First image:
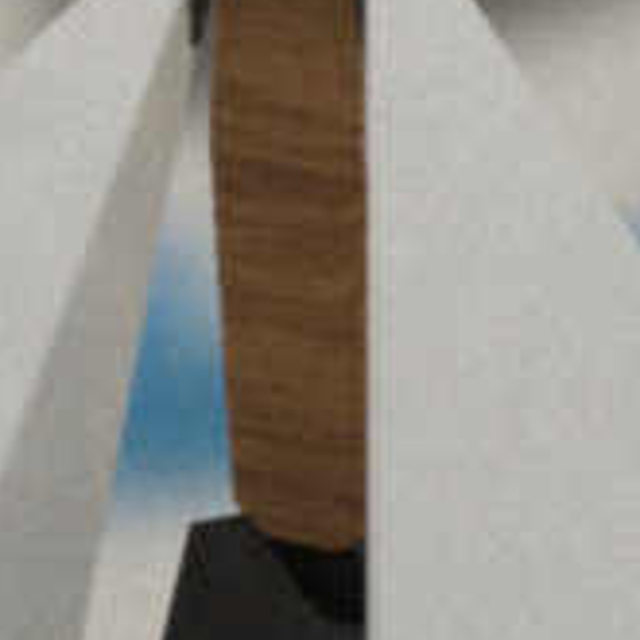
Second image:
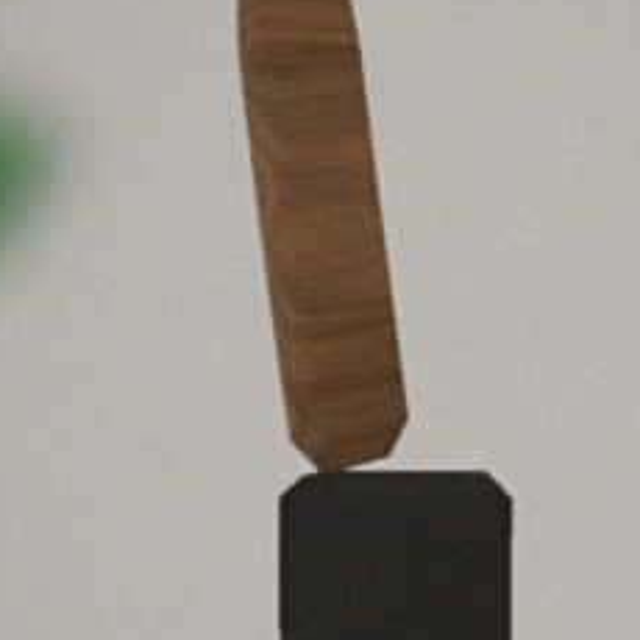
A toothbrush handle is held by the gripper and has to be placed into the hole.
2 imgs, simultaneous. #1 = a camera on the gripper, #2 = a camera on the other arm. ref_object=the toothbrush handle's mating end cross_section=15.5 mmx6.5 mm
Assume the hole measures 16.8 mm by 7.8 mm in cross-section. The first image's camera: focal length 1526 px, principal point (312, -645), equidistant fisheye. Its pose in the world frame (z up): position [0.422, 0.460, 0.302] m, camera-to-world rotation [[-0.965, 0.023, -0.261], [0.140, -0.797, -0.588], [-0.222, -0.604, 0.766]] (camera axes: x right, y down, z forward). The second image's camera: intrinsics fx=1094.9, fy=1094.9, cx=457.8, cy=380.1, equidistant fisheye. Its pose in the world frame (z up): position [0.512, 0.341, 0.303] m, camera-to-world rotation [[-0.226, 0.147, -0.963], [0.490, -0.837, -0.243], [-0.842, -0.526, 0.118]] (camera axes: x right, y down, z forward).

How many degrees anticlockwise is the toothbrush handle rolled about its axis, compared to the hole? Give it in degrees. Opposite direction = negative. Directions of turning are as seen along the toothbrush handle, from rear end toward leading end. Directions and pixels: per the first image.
39
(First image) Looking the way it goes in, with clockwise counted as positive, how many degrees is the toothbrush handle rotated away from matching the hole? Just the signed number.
-39
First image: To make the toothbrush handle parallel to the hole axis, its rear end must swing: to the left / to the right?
Right
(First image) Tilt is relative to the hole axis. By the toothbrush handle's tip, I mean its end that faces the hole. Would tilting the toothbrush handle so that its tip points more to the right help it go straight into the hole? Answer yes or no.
no
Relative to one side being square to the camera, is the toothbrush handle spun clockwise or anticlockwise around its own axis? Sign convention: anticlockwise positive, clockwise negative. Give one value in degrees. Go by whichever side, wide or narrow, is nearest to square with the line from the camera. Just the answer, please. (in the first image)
-23
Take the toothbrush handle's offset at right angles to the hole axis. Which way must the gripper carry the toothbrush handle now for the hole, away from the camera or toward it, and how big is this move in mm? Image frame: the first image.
Toward the camera, 3.8 mm.
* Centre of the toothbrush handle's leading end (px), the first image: (309, 531)
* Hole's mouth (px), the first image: (325, 569)
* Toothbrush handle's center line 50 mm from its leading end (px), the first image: (293, 130)
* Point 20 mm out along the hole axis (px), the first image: (367, 435)
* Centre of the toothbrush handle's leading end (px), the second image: (355, 463)
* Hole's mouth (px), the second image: (394, 473)
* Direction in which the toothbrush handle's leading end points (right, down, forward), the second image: [0.13, 0.98, 0.12]
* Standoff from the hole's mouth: 1.2 mm
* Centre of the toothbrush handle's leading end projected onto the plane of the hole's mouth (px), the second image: (355, 473)
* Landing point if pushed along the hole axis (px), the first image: (306, 539)
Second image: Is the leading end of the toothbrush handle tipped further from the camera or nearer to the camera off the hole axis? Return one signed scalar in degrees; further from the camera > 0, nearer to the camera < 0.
9
